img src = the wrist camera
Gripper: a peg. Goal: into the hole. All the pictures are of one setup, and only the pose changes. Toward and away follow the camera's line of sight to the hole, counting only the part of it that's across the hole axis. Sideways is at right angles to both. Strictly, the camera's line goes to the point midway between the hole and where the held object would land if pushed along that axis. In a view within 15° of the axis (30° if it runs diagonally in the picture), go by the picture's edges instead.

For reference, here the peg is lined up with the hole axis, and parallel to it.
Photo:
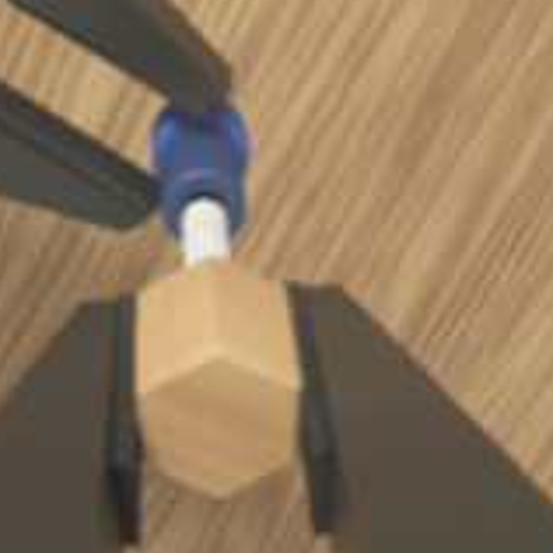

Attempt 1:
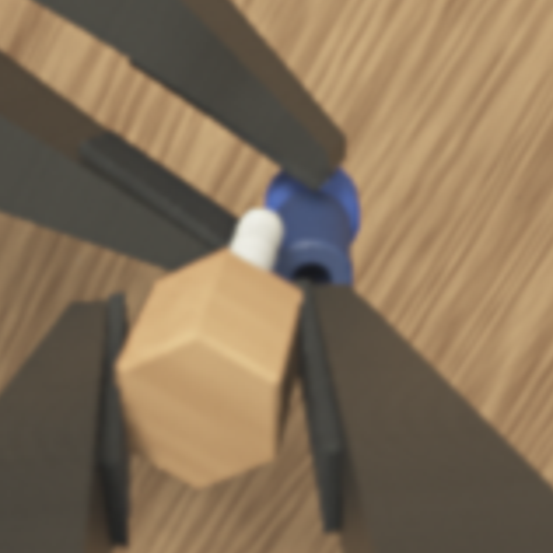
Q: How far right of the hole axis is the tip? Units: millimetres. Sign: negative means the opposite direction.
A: -7
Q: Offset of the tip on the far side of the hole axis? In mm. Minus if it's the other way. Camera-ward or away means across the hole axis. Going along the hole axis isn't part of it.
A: -9
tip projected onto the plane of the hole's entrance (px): (262,218)
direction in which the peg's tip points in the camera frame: [0.17, -0.56, 0.81]

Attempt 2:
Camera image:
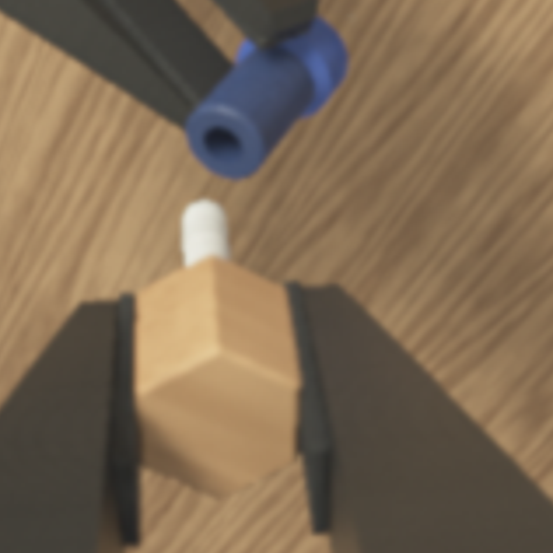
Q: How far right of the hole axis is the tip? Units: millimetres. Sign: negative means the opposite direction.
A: +4
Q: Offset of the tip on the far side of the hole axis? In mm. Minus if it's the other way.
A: +5
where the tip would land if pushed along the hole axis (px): (230,187)
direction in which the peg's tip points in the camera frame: [-0.03, -0.61, 0.79]

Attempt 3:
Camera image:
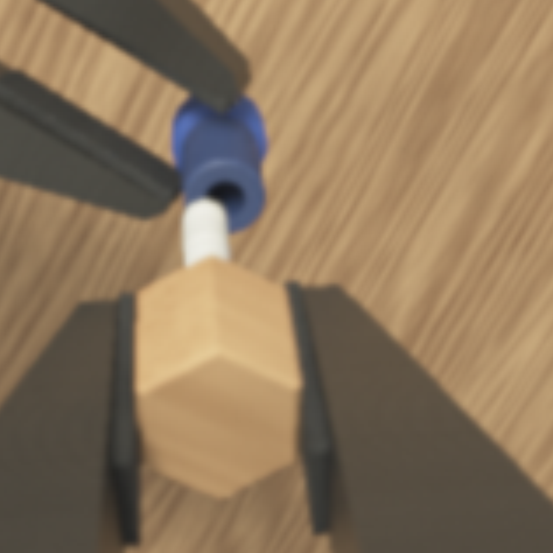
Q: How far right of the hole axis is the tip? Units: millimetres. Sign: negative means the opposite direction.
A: -3
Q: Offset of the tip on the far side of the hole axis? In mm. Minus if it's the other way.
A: -2
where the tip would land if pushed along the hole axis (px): (202,186)
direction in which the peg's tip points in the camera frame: [-0.03, -0.61, 0.79]

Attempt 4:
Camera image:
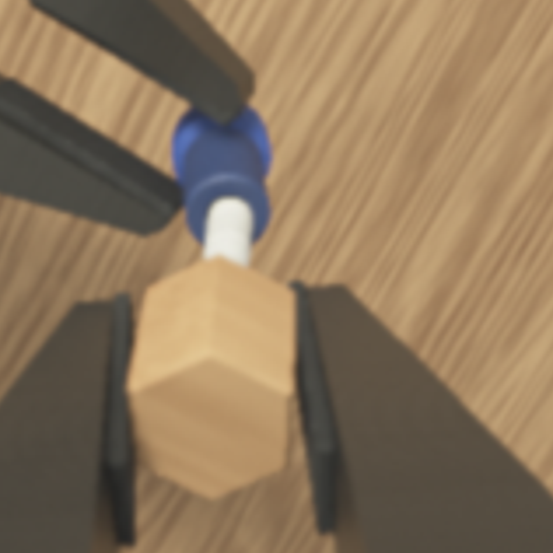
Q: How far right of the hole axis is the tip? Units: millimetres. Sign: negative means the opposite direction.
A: 0
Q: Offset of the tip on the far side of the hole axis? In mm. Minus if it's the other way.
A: -1
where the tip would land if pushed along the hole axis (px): (229,207)
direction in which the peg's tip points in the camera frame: [0.06, -0.61, 0.79]

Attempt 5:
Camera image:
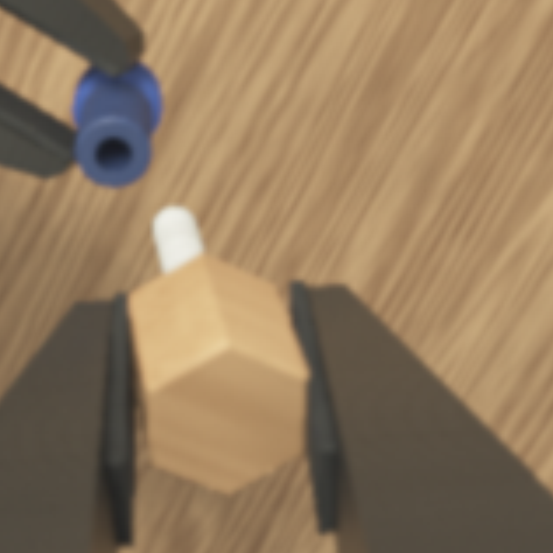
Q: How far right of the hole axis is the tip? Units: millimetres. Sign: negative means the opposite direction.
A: +9
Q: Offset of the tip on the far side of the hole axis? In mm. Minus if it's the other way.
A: -1
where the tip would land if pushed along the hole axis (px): (172,146)
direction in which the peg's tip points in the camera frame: [-0.13, -0.58, 0.80]

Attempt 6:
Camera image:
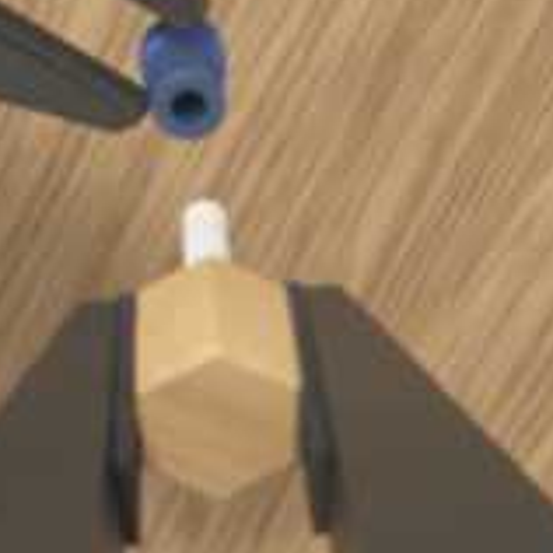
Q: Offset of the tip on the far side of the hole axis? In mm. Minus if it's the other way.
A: +3
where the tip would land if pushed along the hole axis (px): (191,124)
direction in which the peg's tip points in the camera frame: [-0.03, -0.61, 0.79]

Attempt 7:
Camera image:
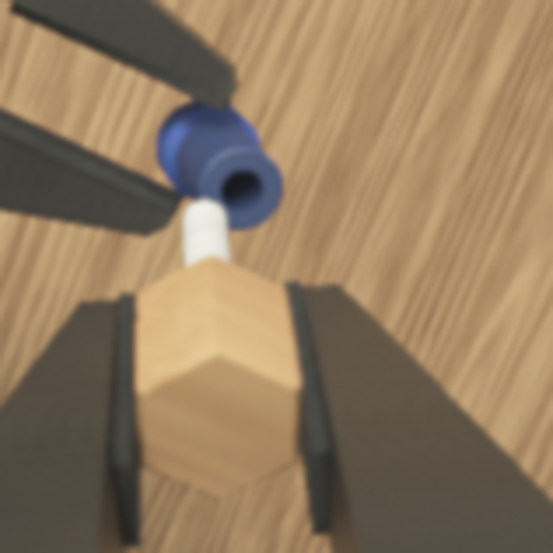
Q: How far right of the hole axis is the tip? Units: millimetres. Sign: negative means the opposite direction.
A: -5
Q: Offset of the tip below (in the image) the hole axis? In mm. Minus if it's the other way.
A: +3
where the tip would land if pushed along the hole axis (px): (203,218)
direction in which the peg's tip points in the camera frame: [-0.03, -0.61, 0.79]
